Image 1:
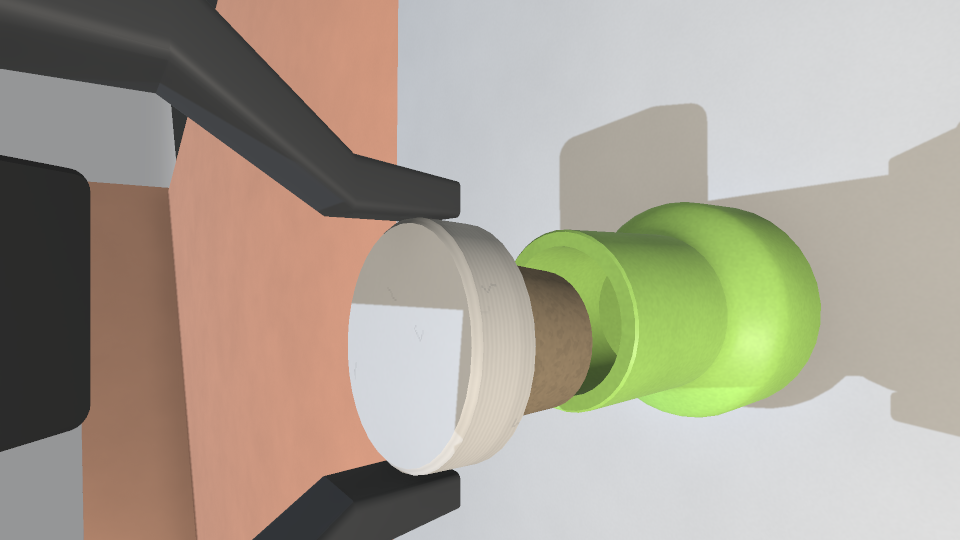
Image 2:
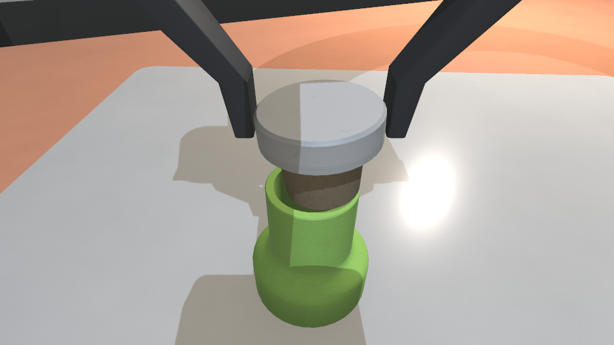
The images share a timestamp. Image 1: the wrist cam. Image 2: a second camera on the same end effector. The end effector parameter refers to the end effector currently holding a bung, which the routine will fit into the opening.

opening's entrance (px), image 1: (559, 320)
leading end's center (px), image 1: (538, 338)
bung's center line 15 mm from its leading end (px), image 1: (472, 340)
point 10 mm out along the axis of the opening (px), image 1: (518, 324)
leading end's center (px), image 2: (322, 183)
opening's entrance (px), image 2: (312, 184)
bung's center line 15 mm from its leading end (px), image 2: (320, 146)
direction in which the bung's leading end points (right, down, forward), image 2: [0.06, 0.77, 0.63]
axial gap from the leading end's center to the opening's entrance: 3 mm
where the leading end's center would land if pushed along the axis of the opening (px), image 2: (322, 189)
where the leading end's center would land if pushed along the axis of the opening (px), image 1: (549, 337)
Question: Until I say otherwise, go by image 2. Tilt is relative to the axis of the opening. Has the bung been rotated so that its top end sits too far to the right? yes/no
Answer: no
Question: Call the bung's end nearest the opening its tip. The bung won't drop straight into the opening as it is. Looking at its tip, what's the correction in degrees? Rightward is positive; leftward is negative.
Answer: -4.1°
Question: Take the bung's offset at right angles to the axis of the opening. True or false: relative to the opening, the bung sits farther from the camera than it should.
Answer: False
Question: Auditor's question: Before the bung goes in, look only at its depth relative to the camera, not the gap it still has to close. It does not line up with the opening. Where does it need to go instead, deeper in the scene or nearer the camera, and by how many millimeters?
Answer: Deeper in the scene, 2 mm
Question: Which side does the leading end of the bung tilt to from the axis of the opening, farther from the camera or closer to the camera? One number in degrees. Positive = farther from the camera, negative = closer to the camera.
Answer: 0.4
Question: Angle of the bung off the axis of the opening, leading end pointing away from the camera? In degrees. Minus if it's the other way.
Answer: 0.4
